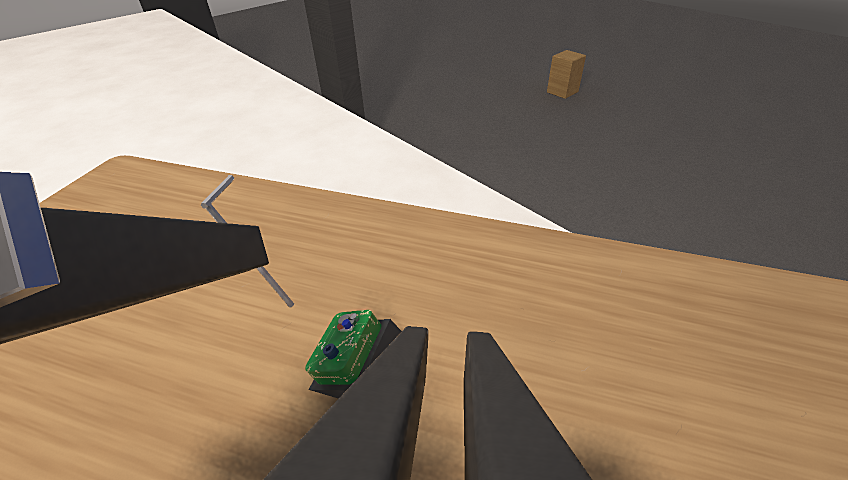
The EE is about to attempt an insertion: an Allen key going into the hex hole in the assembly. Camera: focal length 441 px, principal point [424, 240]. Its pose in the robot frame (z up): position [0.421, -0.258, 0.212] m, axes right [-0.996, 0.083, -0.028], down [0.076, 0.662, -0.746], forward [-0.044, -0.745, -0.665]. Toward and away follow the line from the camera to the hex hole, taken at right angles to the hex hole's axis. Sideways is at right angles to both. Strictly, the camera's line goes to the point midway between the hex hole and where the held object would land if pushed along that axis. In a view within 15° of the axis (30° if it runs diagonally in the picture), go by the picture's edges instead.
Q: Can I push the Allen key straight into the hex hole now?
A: Not yet. Roll the Allen key 11° clockwise, as seen from its rear end. Then slide it straight in.
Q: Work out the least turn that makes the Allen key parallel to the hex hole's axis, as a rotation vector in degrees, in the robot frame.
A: [1, 1, 0]
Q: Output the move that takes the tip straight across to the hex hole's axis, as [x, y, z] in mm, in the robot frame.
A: [-0.1, 0.4, 0.1]
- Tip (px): [291, 305]
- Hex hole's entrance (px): [328, 348]
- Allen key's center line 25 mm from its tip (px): [259, 267]
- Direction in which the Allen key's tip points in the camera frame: [0.42, 0.75, 0.51]
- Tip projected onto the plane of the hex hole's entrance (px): [328, 347]
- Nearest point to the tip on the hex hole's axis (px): [291, 306]
